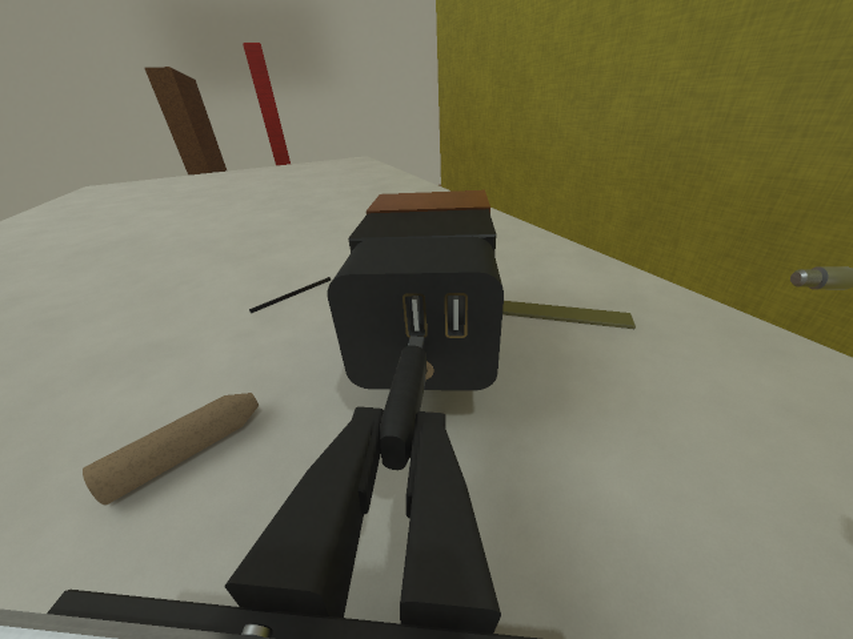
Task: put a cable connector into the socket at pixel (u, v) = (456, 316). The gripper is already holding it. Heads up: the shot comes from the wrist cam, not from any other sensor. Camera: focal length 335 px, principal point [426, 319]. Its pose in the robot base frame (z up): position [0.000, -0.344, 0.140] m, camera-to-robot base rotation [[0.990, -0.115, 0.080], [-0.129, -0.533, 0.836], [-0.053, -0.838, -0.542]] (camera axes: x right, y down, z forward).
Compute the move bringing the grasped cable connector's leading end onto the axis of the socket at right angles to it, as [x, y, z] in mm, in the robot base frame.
[16.1, -3.3, 17.2]

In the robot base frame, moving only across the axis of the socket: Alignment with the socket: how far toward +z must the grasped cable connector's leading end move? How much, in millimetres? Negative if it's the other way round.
17.2

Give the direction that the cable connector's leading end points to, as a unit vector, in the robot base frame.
[0.25, 0.97, 0.00]

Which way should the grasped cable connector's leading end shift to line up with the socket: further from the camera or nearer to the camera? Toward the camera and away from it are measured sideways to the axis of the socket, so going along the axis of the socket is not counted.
Nearer

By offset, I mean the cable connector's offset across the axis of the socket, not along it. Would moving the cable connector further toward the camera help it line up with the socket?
Yes

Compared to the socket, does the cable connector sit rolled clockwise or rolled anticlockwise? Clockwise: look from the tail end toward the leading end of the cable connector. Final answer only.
Clockwise

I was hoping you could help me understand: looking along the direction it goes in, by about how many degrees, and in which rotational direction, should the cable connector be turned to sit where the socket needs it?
5° counterclockwise

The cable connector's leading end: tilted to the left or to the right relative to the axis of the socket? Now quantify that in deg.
Right, 3°

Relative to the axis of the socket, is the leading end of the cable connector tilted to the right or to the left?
Right
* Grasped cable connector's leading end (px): [417, 353]
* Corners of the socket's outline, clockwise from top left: [446, 295], [465, 295], [464, 335], [447, 335]
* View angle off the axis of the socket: 32°
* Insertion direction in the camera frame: [0.07, -0.55, 0.84]
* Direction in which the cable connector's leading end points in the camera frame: [0.13, -0.54, 0.83]
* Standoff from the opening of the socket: 1.9 mm
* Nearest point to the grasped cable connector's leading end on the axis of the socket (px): [456, 319]
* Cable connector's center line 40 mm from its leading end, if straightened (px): [405, 431]
